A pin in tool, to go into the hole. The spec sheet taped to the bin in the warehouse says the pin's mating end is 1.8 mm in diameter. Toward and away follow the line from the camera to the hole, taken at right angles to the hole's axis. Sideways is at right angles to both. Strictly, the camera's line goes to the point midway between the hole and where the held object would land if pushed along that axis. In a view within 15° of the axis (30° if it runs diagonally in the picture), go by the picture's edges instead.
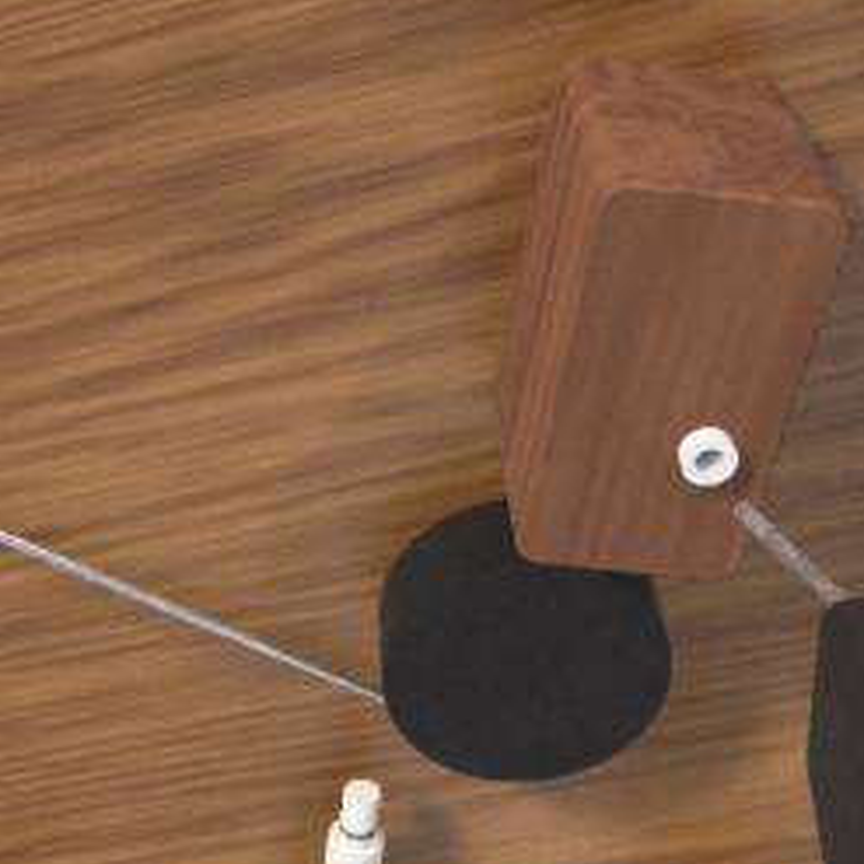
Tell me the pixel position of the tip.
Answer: (736, 504)
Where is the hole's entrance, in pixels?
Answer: (709, 462)
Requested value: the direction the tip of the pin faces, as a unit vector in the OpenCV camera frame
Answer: [-0.02, -0.27, 0.96]
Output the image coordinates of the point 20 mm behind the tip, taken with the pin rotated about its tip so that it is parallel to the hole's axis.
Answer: (774, 617)
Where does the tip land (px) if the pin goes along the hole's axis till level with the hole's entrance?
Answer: (731, 491)
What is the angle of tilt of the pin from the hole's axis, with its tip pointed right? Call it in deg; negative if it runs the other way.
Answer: -9.0
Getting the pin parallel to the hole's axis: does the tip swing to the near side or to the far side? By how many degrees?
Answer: 19.3° to the near side
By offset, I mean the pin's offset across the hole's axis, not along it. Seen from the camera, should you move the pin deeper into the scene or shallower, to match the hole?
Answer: Shallower
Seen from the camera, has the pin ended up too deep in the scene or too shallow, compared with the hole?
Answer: Too deep
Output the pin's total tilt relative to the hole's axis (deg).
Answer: 21.2
